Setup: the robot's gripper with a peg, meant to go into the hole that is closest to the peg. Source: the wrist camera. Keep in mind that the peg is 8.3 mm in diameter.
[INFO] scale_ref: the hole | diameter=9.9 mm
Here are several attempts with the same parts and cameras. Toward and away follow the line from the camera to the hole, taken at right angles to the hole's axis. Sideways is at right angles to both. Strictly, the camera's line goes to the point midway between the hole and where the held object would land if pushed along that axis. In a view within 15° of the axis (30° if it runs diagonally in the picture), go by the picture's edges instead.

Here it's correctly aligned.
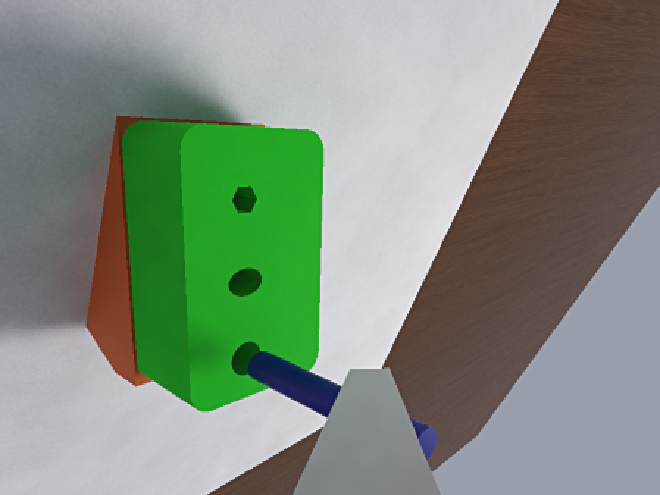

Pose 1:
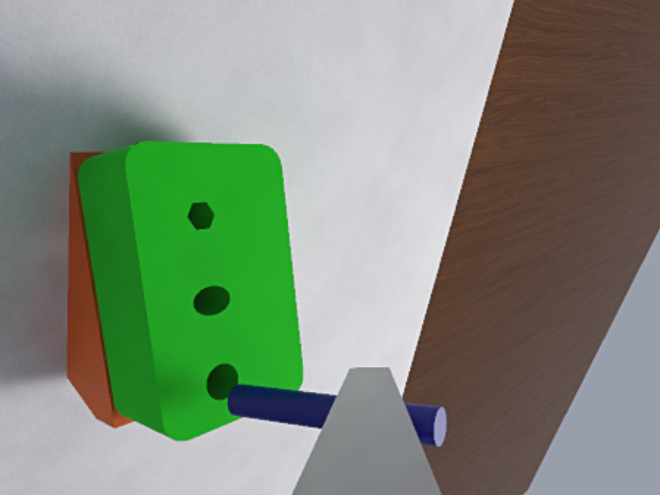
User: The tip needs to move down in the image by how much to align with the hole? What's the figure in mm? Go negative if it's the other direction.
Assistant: -3.3
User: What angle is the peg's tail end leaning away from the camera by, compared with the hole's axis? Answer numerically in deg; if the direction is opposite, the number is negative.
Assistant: 14
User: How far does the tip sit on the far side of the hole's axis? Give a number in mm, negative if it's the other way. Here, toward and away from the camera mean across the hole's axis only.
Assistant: 1.6
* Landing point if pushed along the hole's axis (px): (223, 395)
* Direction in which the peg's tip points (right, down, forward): [-0.90, 0.00, 0.44]
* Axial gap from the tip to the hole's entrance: 7.0 mm

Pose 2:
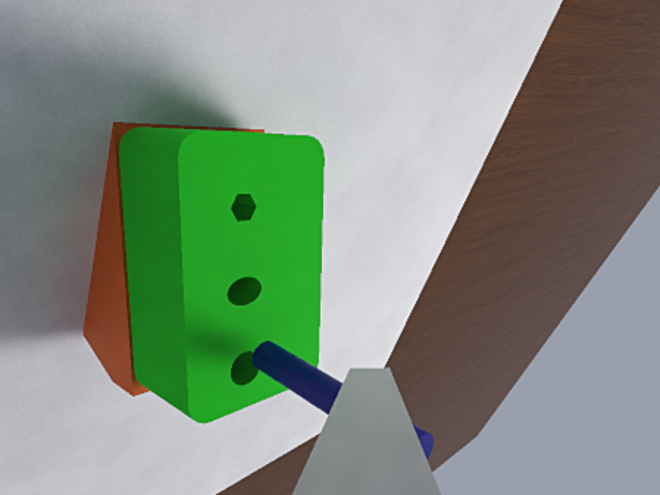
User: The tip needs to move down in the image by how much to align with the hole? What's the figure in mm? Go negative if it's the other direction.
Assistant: 5.5
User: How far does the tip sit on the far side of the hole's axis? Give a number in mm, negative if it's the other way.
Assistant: 0.4
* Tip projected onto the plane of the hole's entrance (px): (256, 351)
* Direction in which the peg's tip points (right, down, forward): [-0.72, -0.28, 0.64]
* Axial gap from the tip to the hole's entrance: 3.8 mm

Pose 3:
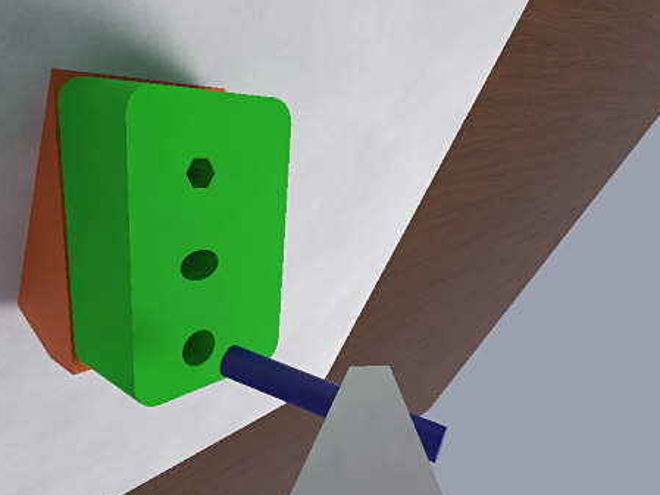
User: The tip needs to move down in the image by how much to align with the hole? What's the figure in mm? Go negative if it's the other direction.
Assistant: 0.9
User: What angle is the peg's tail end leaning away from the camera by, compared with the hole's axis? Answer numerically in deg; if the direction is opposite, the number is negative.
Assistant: 17
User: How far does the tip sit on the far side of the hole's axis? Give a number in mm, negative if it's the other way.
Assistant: 1.4
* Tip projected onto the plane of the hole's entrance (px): (204, 346)
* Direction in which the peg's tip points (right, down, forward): [-0.92, -0.30, 0.27]
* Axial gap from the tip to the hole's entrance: 10.2 mm

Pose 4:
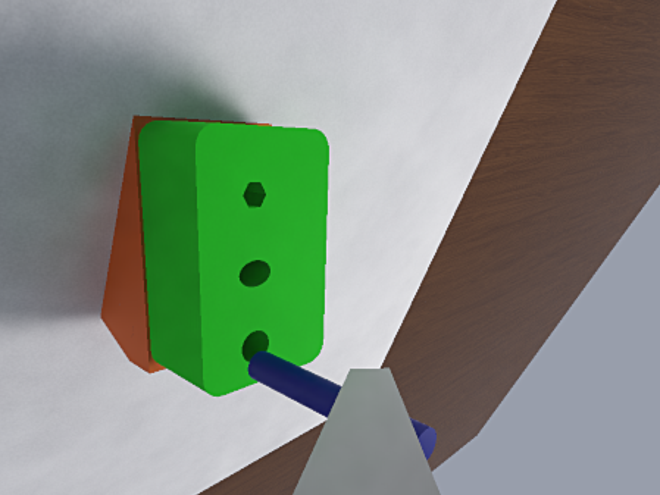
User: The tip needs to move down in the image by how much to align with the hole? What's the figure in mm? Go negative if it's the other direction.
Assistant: -4.2
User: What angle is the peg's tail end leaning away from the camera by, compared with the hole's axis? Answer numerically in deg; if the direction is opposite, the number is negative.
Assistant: 0
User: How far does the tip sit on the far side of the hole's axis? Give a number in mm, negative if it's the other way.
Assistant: -5.2
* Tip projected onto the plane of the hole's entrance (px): (236, 353)
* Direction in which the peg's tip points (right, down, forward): [-0.75, -0.21, 0.62]
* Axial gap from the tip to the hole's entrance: 10.8 mm

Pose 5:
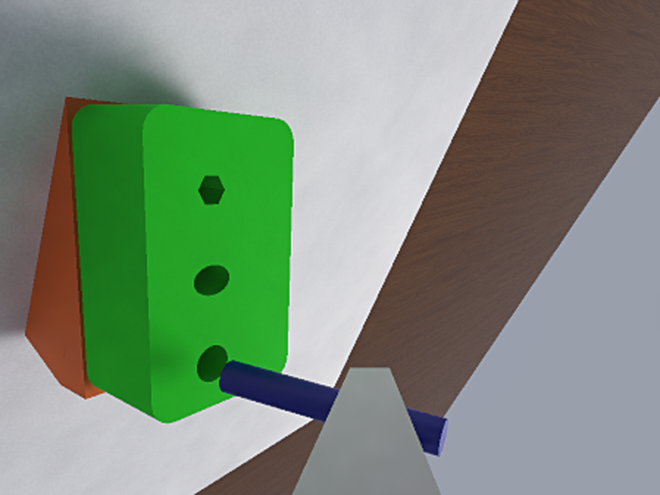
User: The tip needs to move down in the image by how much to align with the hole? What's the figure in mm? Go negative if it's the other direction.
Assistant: -1.3
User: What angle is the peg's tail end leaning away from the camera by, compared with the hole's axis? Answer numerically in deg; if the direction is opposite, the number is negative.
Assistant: 14
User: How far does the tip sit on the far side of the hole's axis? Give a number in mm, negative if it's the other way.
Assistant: 0.0
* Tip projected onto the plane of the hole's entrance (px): (210, 368)
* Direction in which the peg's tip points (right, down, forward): [-0.93, -0.19, 0.31]
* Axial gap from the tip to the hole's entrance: 7.2 mm

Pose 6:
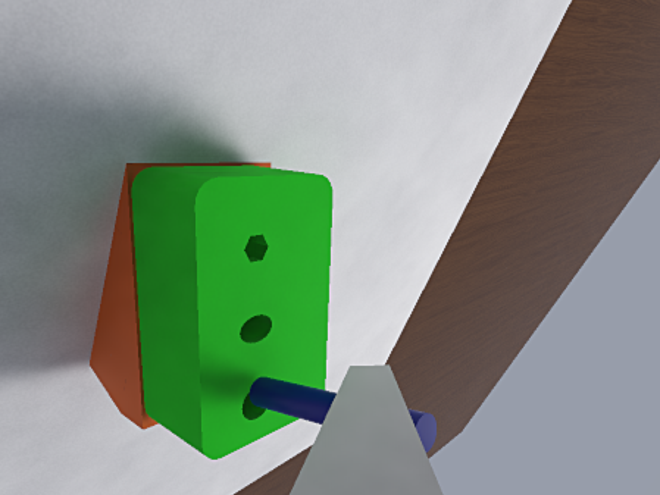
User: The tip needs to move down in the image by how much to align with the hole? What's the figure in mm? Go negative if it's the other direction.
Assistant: 3.4
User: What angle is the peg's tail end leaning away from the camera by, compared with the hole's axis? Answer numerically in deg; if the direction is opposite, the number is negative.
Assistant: -8
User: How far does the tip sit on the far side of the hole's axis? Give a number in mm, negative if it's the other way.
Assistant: -2.7
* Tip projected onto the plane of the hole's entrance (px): (256, 388)
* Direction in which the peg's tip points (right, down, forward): [-0.75, -0.02, 0.66]
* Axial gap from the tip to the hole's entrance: 2.2 mm

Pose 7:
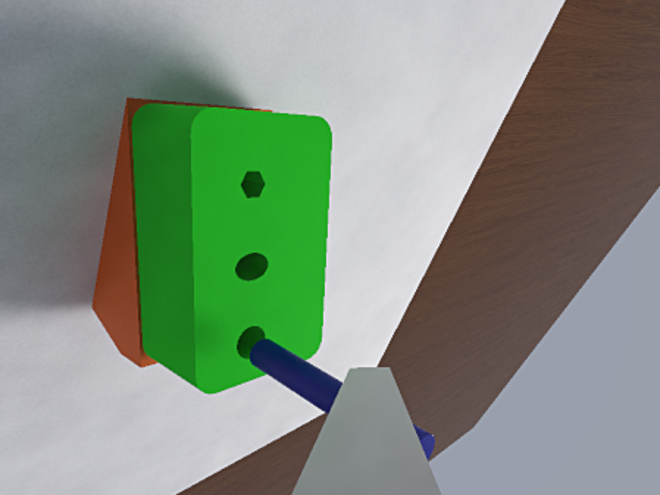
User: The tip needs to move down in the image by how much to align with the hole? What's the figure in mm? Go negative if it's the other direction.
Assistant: -1.1
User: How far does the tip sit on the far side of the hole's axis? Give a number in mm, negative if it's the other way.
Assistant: -1.4
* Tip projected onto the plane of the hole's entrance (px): (246, 344)
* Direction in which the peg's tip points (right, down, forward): [-0.74, -0.30, 0.61]
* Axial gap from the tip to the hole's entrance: 7.3 mm
